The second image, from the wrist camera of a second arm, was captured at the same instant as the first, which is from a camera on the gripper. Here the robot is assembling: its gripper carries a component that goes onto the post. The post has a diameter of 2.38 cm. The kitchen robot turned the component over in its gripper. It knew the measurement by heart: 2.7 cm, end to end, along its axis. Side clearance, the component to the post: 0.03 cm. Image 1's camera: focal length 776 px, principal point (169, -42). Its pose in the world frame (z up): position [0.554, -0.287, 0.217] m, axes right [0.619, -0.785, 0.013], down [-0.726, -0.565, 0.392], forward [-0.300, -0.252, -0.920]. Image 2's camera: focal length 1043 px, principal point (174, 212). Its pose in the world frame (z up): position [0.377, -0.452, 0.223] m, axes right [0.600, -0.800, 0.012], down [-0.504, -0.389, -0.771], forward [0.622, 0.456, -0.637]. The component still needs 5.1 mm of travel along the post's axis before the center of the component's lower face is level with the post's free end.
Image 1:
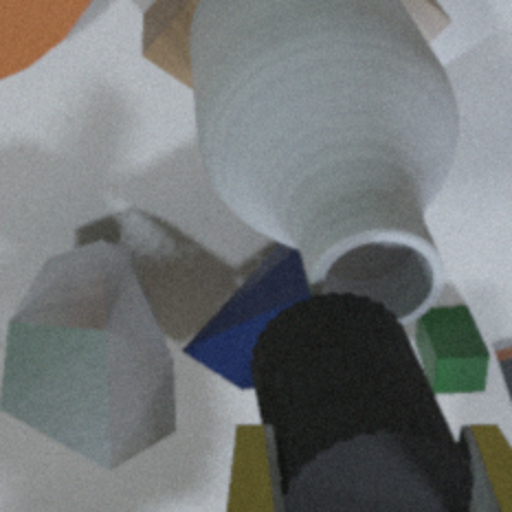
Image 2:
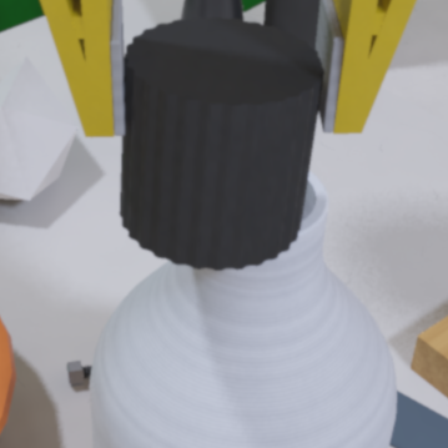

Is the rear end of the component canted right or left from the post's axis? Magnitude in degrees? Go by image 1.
4 degrees right

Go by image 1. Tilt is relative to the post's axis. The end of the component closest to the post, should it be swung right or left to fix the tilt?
It should be swung right.

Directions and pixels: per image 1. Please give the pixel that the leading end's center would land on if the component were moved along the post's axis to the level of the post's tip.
(323, 333)

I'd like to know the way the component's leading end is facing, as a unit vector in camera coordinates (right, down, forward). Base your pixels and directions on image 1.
[-0.06, -0.30, 0.95]

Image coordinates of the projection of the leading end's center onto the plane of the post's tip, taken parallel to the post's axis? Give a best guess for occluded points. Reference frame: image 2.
(209, 240)

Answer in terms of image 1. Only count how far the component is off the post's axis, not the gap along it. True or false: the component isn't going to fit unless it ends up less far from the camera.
True

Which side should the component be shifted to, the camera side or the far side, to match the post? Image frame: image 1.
The camera side, 9 mm.

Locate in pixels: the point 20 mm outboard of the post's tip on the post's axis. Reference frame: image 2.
(265, 93)

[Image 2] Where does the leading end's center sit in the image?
(210, 215)

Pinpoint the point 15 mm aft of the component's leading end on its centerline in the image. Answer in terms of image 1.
(353, 433)

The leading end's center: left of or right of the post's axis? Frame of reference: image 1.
Left

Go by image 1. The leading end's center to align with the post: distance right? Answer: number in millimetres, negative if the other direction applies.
12

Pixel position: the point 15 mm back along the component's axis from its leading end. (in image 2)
(217, 131)

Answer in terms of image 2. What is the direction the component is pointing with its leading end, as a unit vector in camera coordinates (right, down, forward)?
[-0.06, 0.83, 0.56]

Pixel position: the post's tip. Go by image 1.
(378, 284)

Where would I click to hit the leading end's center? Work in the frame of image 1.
(329, 357)

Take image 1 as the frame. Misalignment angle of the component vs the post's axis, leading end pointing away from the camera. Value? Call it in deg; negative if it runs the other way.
4

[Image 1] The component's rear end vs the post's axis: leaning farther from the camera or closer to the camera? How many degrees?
4 degrees closer

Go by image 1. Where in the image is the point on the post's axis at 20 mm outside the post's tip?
(412, 386)

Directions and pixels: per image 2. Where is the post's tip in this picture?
(257, 194)

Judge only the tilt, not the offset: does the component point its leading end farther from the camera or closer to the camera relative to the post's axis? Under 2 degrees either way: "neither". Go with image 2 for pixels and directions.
Closer

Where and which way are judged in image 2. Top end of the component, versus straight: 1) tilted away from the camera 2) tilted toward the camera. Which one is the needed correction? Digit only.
2

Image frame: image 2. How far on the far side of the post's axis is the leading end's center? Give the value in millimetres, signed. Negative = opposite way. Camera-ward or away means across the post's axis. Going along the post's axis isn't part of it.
-13

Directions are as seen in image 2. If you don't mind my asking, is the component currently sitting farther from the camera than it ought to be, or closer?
closer
